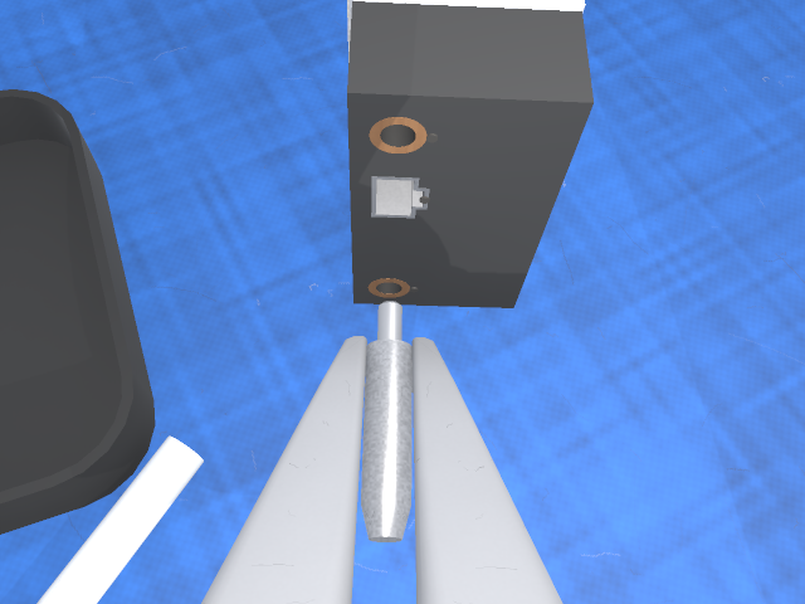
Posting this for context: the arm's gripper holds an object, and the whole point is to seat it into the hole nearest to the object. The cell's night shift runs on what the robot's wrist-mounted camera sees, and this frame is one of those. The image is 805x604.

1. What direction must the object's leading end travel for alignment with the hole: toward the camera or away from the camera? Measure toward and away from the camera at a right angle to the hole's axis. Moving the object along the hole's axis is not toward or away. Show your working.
Tip at (390, 304), hole at (389, 288)
Gap along the axis ≈ 6.2 mm
Pushed straight in, it lands at (390, 280)
Its miss has a component of 7.5 px toward the camera
Scale that way ≈ 1.97 px/mm
Offset = 7.5 / 1.97 = 3.8 mm
Final answer: Away

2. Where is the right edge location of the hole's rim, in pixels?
(402, 288)

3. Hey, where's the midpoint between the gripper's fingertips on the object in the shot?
(389, 343)

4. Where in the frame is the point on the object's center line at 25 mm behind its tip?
(388, 408)

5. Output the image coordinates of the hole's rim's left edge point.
(376, 287)

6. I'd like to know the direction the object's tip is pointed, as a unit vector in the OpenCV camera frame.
[0.01, -0.89, 0.45]

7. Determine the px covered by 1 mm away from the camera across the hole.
1.9

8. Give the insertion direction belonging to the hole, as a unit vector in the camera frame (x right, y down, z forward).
[0.01, -0.89, 0.45]

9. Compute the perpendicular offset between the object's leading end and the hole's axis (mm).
3.8 mm
